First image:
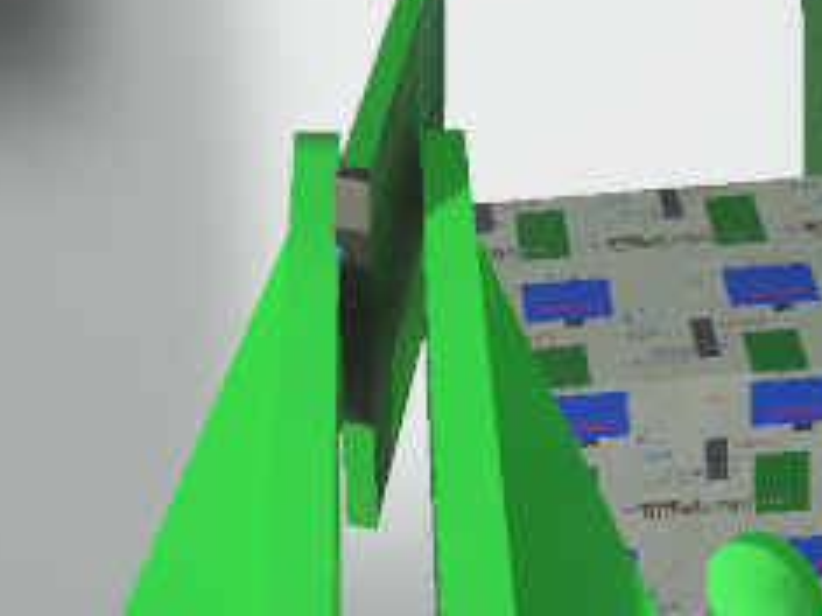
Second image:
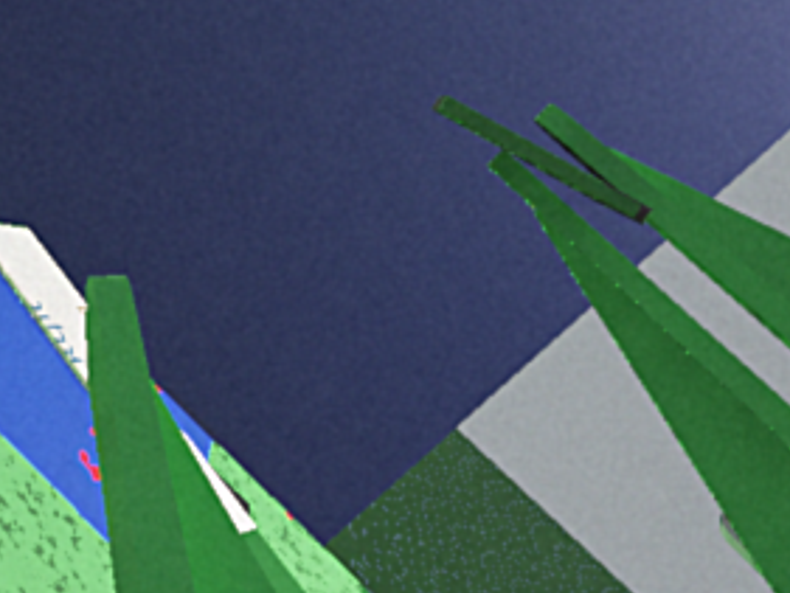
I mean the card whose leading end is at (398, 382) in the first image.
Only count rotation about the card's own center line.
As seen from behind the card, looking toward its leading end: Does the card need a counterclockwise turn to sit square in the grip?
yes

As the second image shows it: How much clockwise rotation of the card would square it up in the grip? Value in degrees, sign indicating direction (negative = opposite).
13

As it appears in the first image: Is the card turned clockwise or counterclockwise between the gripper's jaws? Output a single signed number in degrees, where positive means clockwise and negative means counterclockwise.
13

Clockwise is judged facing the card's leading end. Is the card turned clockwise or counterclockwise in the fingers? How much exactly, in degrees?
13 degrees counterclockwise
